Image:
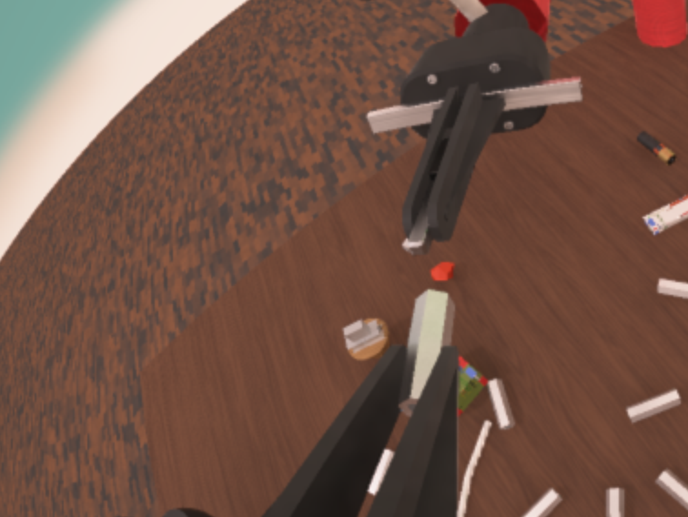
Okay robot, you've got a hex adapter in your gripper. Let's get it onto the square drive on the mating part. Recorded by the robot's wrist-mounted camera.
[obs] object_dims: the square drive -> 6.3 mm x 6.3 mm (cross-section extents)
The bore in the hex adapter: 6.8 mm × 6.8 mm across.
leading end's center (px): [435, 301]
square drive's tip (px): [417, 250]
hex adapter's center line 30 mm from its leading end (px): [425, 371]
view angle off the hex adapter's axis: 50.0°
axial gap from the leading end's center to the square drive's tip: 9.5 mm
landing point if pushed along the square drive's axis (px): [440, 282]
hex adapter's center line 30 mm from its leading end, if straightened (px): [418, 371]
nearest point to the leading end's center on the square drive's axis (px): [411, 269]
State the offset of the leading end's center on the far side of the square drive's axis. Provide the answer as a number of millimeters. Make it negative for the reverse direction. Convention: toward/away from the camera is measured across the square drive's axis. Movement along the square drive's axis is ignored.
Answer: 13.0
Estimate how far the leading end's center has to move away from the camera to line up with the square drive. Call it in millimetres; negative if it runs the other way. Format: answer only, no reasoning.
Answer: -13.0
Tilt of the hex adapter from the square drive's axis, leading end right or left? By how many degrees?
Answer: left, 4.1°
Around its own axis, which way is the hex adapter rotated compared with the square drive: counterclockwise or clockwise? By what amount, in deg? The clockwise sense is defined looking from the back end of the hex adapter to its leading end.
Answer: counterclockwise, 3.5°
